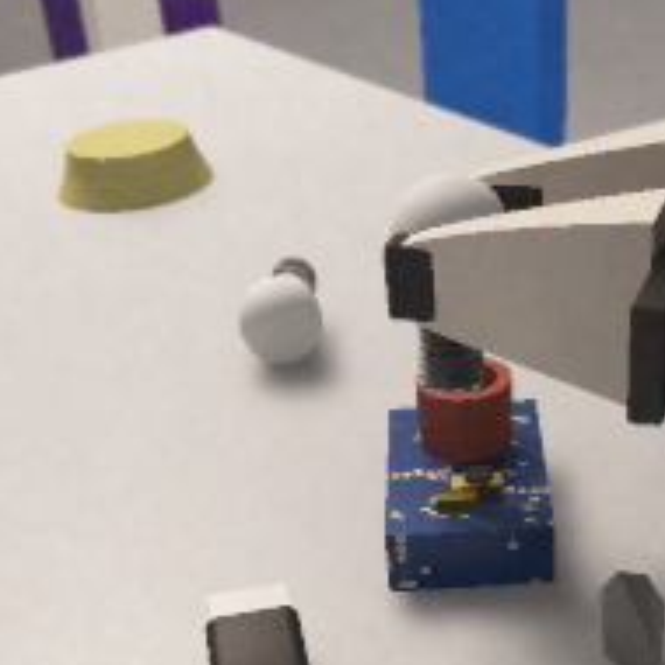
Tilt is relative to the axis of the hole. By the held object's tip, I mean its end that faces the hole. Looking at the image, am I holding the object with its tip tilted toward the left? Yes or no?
Yes
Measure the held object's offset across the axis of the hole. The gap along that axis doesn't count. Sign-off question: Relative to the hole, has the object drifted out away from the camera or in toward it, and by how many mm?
In toward the camera, 16 mm
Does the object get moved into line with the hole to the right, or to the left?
right
